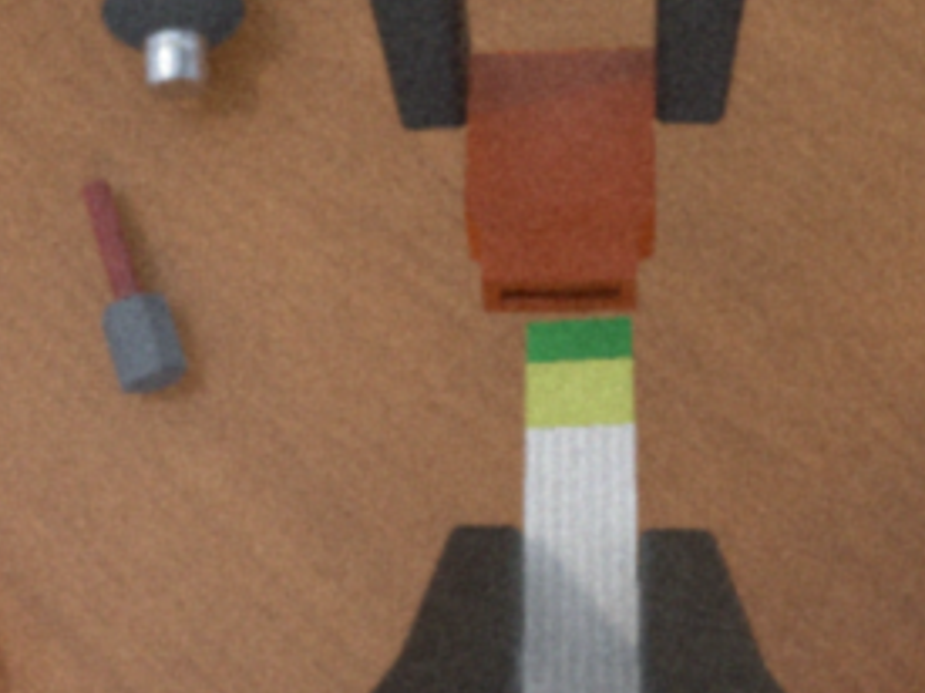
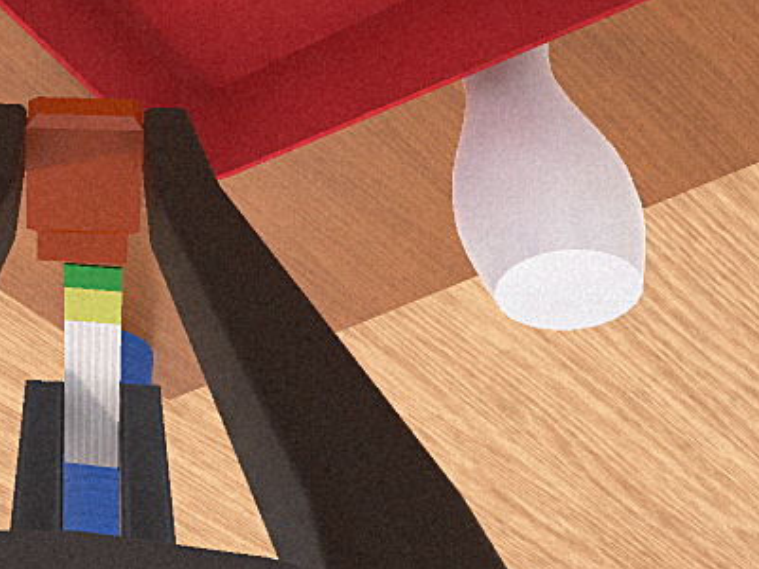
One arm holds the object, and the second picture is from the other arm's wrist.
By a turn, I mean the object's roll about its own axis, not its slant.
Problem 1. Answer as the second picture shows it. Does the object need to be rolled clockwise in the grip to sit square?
no

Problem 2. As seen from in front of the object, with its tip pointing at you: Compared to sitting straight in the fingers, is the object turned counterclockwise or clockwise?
clockwise

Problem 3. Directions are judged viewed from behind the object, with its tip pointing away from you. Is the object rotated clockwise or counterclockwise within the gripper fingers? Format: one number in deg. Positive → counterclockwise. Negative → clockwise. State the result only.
6
